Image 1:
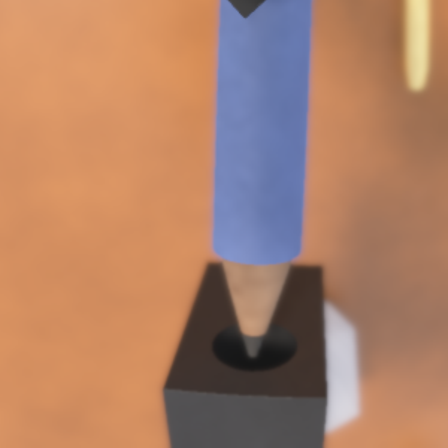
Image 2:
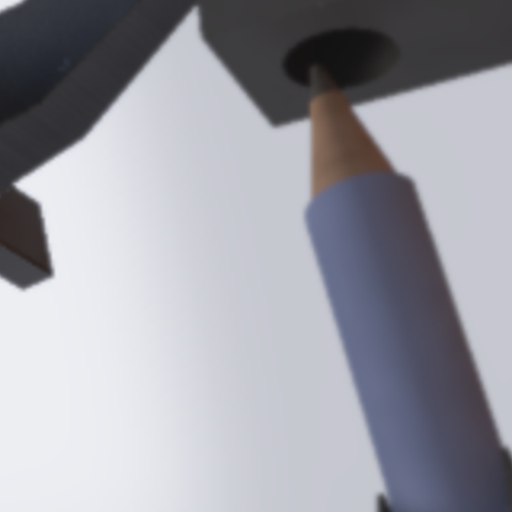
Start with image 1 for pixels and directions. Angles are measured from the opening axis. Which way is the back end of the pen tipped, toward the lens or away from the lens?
Away from the lens

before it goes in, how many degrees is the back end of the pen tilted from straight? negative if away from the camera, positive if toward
-8.3°

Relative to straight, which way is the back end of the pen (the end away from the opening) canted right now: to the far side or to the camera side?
Far side

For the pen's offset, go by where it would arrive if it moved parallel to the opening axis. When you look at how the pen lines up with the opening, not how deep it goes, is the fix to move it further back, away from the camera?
Yes

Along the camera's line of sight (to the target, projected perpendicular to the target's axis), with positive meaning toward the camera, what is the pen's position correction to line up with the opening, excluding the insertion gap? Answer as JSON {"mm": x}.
{"mm": -2.3}

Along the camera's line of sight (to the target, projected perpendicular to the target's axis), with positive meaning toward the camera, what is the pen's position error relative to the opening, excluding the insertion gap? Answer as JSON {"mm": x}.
{"mm": 2.3}

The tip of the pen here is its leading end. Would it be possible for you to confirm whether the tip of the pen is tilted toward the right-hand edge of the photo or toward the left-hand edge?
It is tilted toward the left-hand edge.
